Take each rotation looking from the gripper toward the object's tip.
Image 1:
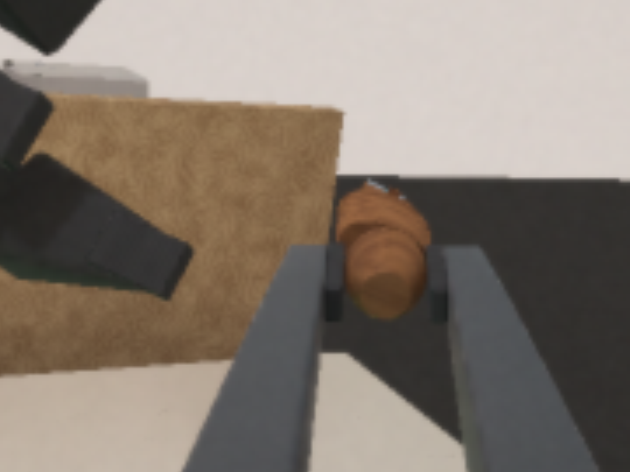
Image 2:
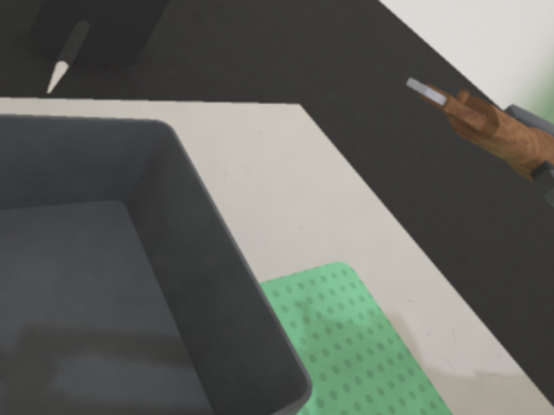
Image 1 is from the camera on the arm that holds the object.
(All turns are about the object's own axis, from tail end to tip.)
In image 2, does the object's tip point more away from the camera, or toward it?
toward
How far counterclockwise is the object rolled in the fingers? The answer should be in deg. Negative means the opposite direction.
-25
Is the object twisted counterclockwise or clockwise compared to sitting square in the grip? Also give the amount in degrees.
clockwise, 25°
